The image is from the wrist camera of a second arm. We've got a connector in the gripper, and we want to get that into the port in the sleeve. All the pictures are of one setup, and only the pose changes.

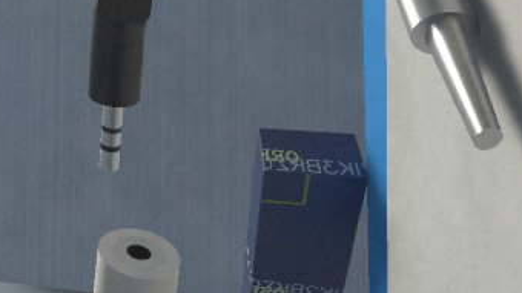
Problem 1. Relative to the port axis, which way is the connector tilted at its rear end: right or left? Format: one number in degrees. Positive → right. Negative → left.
-1.6
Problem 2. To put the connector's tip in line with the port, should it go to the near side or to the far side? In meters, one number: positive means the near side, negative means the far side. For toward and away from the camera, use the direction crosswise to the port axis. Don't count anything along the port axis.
0.006
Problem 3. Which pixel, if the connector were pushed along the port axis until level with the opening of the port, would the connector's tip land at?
x=103, y=226

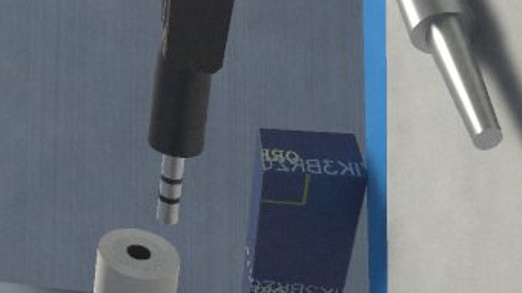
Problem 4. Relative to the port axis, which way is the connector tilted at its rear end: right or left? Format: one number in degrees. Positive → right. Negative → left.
-0.4
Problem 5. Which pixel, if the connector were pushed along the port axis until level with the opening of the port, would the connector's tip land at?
x=162, y=257

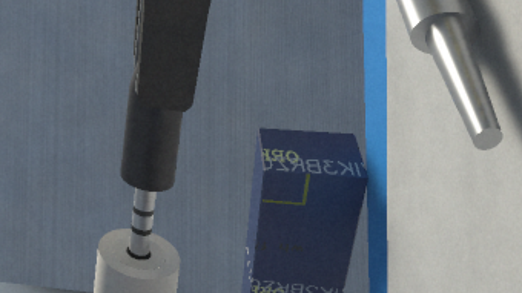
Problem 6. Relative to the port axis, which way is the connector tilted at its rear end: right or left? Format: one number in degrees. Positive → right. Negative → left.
0.0
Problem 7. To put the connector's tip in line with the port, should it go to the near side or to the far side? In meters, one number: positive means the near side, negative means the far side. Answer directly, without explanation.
0.000
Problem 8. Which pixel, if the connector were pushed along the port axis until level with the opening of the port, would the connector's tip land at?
x=138, y=252

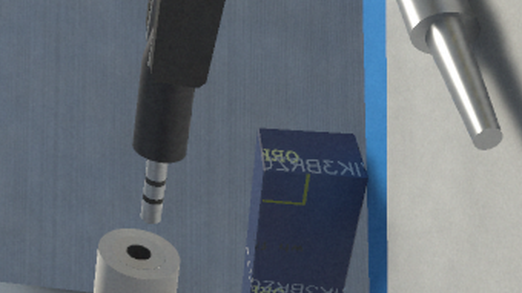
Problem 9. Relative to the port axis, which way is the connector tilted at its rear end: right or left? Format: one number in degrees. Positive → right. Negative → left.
0.4
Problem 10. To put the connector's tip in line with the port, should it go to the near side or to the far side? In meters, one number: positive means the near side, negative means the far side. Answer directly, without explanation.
0.003
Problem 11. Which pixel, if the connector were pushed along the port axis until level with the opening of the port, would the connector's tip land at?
x=147, y=244
